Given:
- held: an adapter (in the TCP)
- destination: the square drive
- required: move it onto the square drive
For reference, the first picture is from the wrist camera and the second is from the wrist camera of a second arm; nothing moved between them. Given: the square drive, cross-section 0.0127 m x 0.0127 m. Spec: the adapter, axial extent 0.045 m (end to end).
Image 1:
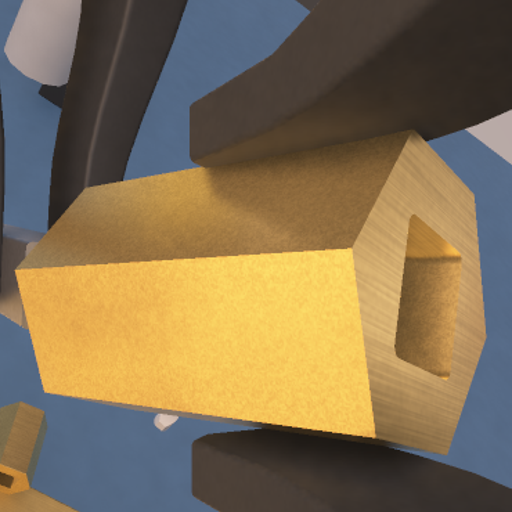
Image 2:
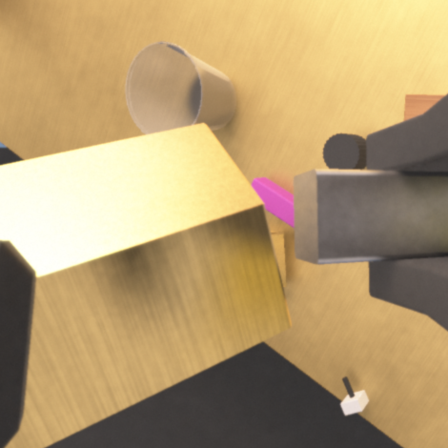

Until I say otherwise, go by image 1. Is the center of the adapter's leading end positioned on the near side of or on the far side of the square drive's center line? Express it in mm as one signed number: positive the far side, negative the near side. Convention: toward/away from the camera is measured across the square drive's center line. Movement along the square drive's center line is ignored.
2.8
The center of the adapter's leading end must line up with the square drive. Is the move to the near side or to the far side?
Near side
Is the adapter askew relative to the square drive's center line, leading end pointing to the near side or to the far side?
Near side
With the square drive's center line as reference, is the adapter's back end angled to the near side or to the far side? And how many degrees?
13 degrees to the far side
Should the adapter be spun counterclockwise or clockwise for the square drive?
Counterclockwise
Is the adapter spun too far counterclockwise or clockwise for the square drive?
Clockwise
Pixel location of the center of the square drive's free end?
(65, 287)
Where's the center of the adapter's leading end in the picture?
(108, 302)
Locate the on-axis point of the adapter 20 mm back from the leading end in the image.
(221, 302)
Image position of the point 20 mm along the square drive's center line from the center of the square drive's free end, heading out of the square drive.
(123, 310)
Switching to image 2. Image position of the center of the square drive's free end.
(304, 217)
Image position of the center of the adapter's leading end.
(235, 238)
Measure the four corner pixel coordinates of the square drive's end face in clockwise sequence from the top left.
(293, 176), (316, 168), (318, 265), (294, 258)
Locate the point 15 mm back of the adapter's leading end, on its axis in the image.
(118, 279)
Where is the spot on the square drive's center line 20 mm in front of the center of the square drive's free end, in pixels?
(151, 220)
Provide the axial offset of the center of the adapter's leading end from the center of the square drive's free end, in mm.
9.5
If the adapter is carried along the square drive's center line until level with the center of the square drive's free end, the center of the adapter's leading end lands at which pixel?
(303, 235)
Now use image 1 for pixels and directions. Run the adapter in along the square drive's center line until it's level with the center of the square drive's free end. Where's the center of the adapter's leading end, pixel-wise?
(82, 292)
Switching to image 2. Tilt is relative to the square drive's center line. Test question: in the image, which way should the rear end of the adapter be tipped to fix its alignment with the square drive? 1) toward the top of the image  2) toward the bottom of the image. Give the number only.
1
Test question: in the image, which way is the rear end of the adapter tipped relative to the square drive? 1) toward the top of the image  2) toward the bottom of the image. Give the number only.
2
